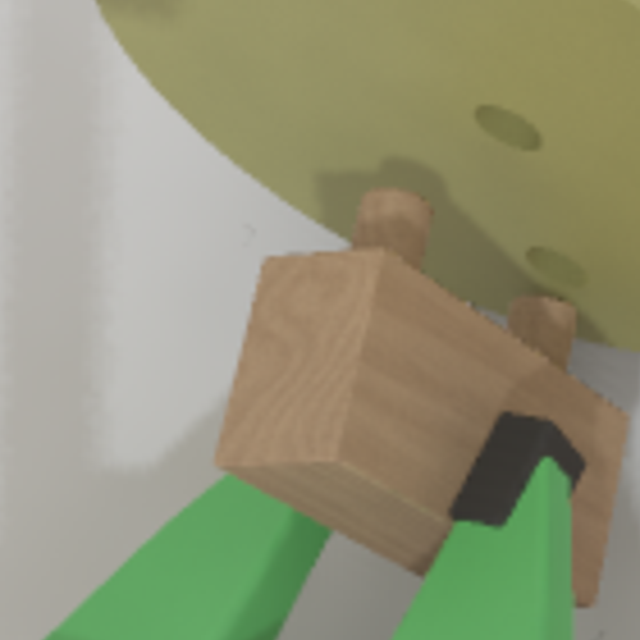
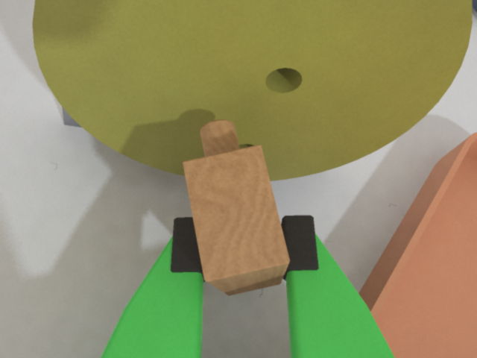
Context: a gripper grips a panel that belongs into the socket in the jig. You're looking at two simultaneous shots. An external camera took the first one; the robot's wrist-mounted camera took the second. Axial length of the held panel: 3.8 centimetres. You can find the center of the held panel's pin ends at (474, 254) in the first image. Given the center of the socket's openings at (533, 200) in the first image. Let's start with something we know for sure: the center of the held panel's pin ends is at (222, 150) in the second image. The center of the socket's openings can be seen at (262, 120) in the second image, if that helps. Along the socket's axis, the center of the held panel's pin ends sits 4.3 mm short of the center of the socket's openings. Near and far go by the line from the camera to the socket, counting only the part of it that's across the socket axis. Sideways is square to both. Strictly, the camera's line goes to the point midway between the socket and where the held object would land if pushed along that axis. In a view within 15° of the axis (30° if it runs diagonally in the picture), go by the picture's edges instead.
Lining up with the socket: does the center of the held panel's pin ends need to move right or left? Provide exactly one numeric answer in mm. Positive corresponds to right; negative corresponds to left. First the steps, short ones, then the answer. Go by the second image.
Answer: Leading end at (222, 150), socket at (262, 120)
Gap along the axis ≈ 4.3 mm
Pushed straight in, it lands at (223, 138)
Its miss has a component of 39.6 px left
Scale that way ≈ 3.55 px/mm
Offset = 39.6 / 3.55 = 11.2 mm
So: 11.2
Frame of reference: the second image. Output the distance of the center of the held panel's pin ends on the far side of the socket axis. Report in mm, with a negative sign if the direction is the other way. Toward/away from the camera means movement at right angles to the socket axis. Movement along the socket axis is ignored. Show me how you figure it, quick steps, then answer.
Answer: The second image: leading end at (222, 150), socket at (262, 120)
The first image: leading end at (474, 254), socket at (533, 200)
Let g be the gap along the axis, d the offset away from the second image's camera, and s the offset to the right in the second image
s ≈ -11.1 mm
In the second image it looks 7.9 mm out along the axis: 0.8 g + 0.6 d + 0.03 s = 7.9
In the first image it looks -3.2 mm across the axis (right is positive): 0.65 d + 0.76 s = -3.2
Solving: g = 4.2 mm, d = 8.1 mm
So: 8.1
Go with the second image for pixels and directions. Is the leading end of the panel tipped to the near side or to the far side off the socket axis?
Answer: Near side
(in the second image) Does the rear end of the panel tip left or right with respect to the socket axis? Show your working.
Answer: Leading end at (222, 150)
30 mm back along its center line: (245, 254)
If it were straight, that would be at (222, 251)
The difference has a component of 22.8 px right
At about 3.89 px/mm, that's 22.8 / 3.89 = 5.9 mm
Its rear end leans asin(5.9 / 30) = 11° that way, so its leading end points left
So: Right
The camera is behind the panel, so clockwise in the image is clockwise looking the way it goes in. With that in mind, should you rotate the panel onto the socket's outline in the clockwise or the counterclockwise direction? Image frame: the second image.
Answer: Rotate it in the clockwise direction.
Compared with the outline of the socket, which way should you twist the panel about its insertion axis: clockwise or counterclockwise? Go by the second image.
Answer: Twist it clockwise.
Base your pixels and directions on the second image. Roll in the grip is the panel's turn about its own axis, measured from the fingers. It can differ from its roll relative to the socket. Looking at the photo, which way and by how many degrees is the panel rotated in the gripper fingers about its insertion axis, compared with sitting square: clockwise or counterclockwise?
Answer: counterclockwise, 3°
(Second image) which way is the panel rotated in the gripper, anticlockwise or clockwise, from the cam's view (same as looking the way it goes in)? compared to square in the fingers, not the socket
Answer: anticlockwise
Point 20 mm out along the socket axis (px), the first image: (460, 335)
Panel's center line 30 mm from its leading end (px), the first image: (426, 480)
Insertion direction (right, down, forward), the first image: [0.35, -0.79, 0.50]
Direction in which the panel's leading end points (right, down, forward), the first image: [0.11, -0.90, 0.43]
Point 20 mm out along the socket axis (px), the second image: (265, 185)
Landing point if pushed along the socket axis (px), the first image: (490, 226)
